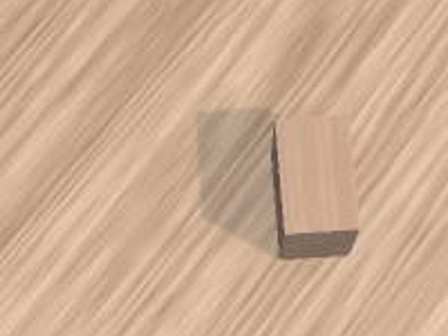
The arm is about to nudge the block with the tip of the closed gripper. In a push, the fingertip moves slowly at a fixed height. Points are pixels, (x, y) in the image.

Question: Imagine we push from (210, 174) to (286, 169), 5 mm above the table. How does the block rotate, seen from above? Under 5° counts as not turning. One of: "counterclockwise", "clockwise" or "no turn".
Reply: clockwise

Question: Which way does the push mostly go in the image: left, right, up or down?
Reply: right
